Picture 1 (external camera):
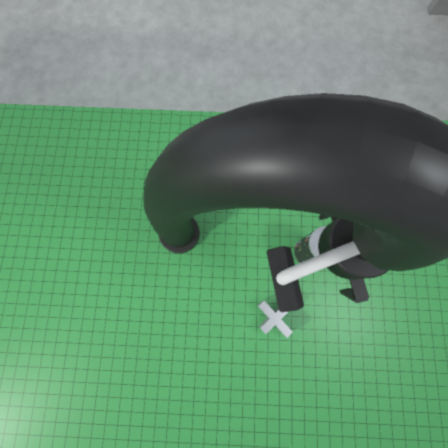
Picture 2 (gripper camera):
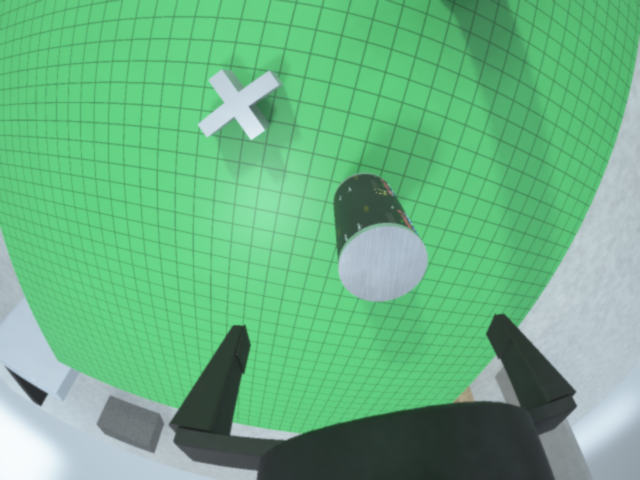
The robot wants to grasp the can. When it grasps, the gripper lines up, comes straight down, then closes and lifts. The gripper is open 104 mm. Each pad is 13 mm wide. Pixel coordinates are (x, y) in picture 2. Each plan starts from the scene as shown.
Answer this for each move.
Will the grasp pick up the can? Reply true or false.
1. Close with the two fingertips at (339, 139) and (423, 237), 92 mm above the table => false
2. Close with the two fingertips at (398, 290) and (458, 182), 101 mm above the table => false
